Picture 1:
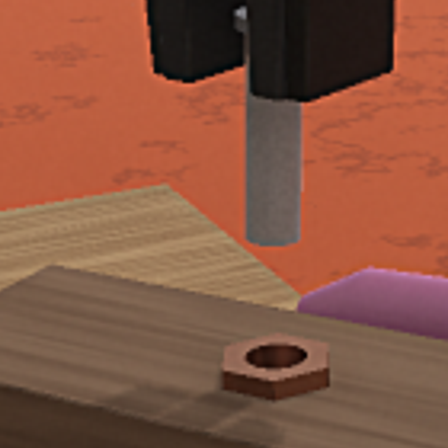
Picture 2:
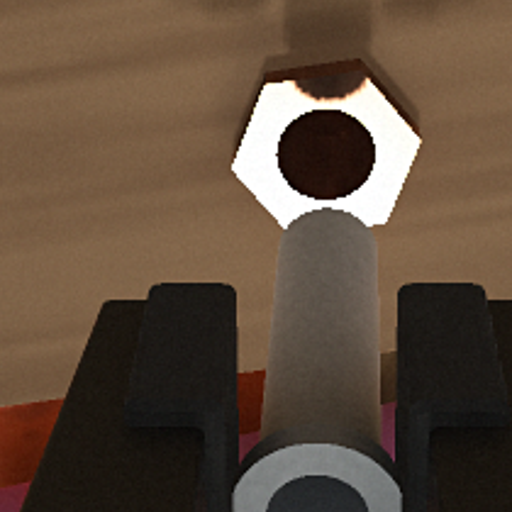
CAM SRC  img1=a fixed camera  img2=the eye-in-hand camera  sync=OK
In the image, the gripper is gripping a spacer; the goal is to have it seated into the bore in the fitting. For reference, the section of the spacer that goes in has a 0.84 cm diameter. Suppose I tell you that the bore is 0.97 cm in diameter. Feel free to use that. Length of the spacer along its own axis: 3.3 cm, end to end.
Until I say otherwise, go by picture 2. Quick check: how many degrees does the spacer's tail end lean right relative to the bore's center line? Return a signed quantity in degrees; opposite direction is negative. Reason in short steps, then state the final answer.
Leading end at (327, 252)
30 mm back along its center line: (318, 486)
If it were straight, that would be at (331, 469)
The difference has a component of 12.4 px left
At about 15.21 px/mm, that's 12.4 / 15.21 = 0.8 mm
Its tail end leans asin(0.8 / 30) = 2° that way, so its leading end points right
Answer: -2
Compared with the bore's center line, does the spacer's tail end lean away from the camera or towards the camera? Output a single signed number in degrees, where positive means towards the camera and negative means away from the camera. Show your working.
If it were straight, the spacer would be seen about 28° from end-on
It's seen about 30° from end-on
Its tail end leans 30 - 28 = 2° away from the camera, so its leading end points towards the camera
Answer: -2
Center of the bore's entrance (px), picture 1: (276, 356)
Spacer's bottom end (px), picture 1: (272, 237)
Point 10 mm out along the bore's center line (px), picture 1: (273, 295)
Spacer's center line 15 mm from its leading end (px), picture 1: (273, 138)
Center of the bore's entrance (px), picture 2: (326, 154)
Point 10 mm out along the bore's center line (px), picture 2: (326, 200)
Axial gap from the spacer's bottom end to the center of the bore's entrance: 19.2 mm
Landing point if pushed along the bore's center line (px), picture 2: (326, 158)
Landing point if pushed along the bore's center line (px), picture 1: (277, 355)
